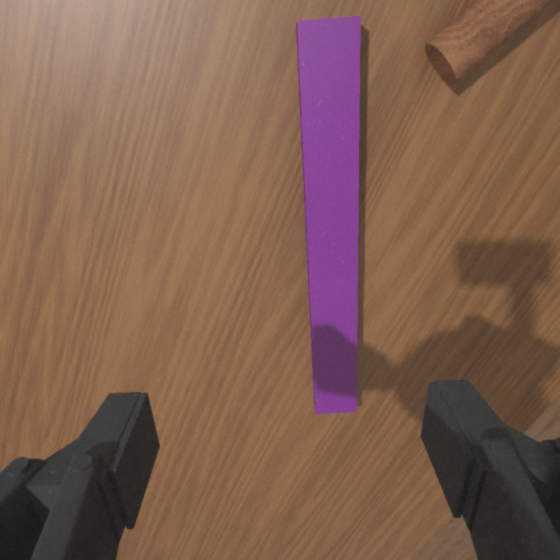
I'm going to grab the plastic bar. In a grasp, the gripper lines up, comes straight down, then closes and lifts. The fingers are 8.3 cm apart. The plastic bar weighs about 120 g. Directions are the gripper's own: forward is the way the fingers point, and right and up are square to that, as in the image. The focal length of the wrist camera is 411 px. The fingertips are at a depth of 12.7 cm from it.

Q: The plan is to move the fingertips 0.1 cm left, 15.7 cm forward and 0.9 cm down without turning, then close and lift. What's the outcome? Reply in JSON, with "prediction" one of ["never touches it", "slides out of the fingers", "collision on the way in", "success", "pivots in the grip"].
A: {"prediction": "collision on the way in"}

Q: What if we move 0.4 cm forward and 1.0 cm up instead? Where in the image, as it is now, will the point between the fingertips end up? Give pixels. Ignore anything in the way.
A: [287, 380]

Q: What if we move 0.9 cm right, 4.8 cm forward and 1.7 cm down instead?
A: [306, 363]
